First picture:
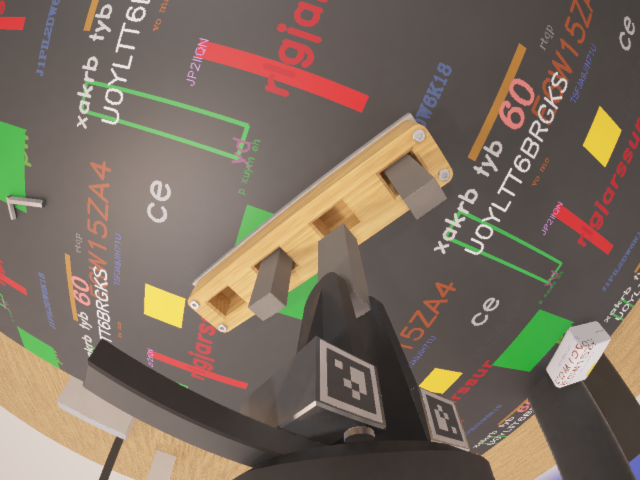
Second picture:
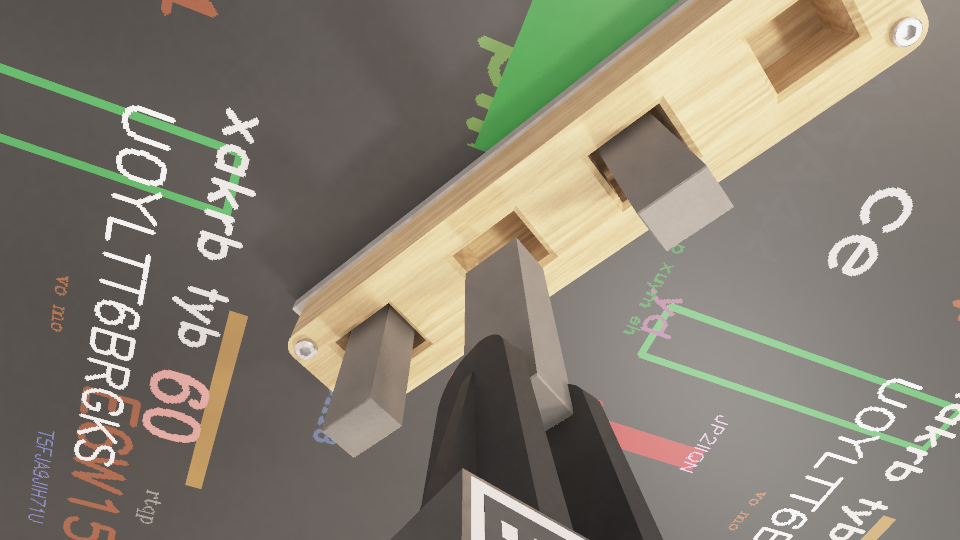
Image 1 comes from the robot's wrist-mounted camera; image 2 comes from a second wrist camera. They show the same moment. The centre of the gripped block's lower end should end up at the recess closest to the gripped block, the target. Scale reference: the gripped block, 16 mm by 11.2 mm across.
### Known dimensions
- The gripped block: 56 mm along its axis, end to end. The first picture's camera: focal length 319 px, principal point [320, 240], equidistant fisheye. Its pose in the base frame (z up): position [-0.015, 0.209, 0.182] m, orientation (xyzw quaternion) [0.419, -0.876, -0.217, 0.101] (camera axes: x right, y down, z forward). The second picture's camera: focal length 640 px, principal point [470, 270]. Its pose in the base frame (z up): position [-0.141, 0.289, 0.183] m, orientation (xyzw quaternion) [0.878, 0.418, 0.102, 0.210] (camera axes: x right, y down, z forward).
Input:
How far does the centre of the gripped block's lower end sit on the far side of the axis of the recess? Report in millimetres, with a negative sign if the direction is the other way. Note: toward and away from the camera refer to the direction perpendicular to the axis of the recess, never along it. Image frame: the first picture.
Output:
+3
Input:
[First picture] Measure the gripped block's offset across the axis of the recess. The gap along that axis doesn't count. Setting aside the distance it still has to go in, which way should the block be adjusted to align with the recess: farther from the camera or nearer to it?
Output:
Nearer
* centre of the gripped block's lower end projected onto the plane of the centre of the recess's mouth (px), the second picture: [501, 247]
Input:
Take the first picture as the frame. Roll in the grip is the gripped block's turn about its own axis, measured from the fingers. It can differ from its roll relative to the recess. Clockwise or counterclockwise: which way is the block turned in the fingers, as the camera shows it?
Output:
clockwise
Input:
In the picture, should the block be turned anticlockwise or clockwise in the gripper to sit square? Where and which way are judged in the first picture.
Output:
anticlockwise
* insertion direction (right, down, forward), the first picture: [0.00, -0.47, 0.89]
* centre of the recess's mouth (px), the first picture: [336, 223]
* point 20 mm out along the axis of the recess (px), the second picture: [505, 293]
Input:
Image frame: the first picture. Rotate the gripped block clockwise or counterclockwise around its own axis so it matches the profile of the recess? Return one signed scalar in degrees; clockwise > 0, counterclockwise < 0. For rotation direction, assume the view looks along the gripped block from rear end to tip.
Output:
0.0
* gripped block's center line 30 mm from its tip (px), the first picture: [340, 272]
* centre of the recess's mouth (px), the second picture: [501, 257]
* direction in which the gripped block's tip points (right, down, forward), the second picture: [0.00, -0.46, 0.89]
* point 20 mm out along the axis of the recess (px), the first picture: [338, 240]
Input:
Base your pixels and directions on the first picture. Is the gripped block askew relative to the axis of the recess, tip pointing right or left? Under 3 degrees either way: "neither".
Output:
neither
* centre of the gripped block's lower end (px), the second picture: [504, 270]
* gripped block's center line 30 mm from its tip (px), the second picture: [510, 336]
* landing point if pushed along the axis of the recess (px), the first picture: [336, 228]
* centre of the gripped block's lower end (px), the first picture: [337, 239]
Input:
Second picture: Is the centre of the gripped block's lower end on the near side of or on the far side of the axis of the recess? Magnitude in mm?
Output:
near side, 3 mm
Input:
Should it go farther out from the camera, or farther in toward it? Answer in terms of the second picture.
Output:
Farther out from the camera, 3 mm.
